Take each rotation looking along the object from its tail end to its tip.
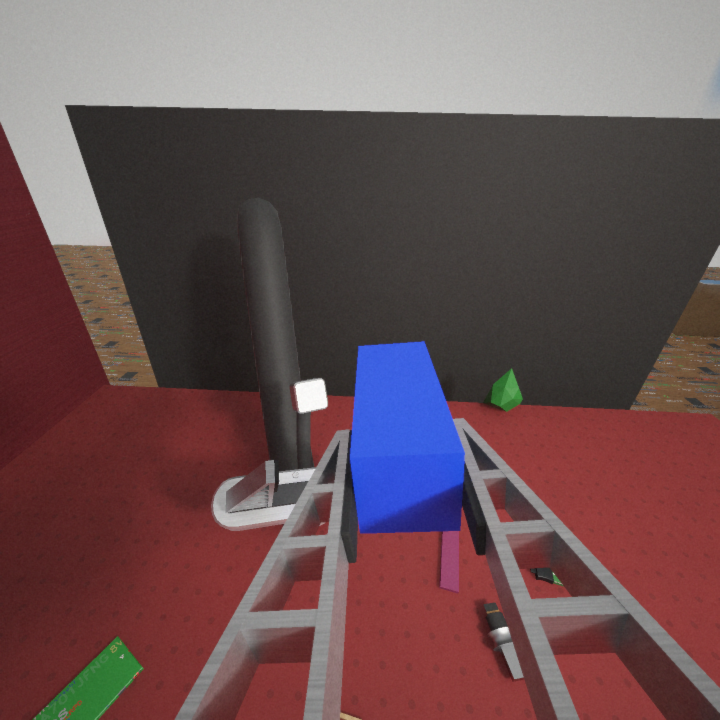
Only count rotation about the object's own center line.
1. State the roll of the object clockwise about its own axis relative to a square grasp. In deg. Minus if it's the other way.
3.4
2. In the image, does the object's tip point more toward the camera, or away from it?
away
